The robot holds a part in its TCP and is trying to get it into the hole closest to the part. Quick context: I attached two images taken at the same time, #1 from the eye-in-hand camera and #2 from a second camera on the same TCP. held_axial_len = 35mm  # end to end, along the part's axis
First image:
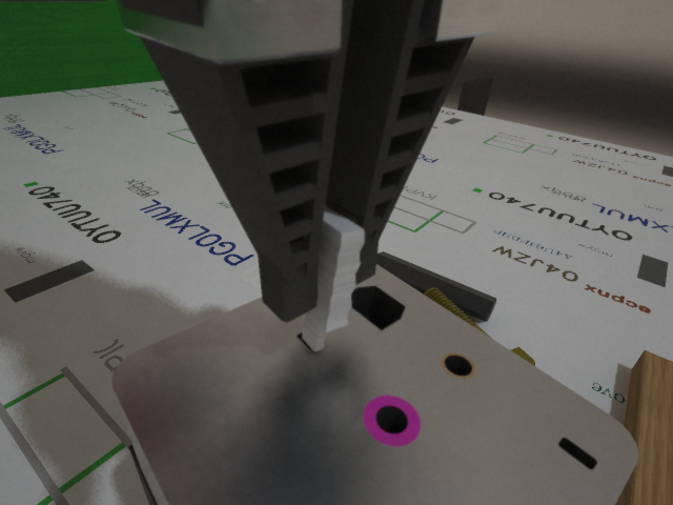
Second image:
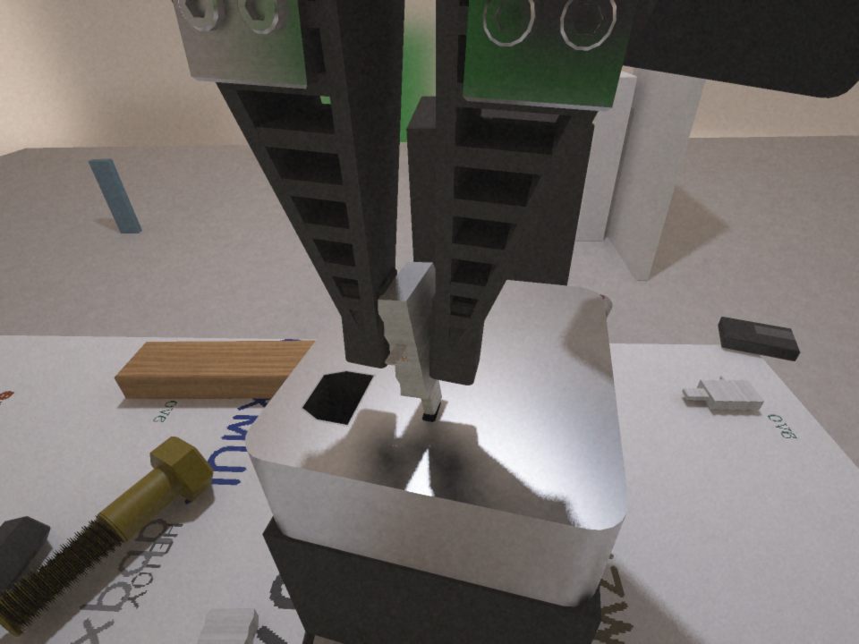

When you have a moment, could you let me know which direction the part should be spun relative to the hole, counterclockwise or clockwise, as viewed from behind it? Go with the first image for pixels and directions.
Counterclockwise
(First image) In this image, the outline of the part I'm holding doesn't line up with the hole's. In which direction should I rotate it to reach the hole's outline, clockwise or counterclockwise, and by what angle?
Counterclockwise, 5°.
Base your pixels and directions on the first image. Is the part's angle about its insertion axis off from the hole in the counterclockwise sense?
No.
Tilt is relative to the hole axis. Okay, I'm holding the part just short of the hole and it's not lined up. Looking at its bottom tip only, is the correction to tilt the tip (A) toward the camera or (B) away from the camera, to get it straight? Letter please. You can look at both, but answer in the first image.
B
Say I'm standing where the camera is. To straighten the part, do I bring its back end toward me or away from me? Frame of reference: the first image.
Toward
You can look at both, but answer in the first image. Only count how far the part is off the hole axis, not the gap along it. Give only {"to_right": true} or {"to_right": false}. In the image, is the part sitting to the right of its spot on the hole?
{"to_right": true}
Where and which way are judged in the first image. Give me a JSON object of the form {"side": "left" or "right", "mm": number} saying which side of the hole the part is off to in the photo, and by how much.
{"side": "right", "mm": 1.0}
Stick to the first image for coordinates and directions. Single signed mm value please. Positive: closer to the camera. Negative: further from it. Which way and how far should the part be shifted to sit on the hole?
-1.2
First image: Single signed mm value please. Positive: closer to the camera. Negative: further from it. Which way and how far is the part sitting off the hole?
1.2
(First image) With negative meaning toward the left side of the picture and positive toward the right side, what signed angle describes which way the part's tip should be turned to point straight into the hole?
+5°
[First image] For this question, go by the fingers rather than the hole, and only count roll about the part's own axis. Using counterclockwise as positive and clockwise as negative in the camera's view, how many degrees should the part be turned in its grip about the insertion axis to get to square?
+5°
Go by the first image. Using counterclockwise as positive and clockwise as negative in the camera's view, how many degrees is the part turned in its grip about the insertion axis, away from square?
-5°
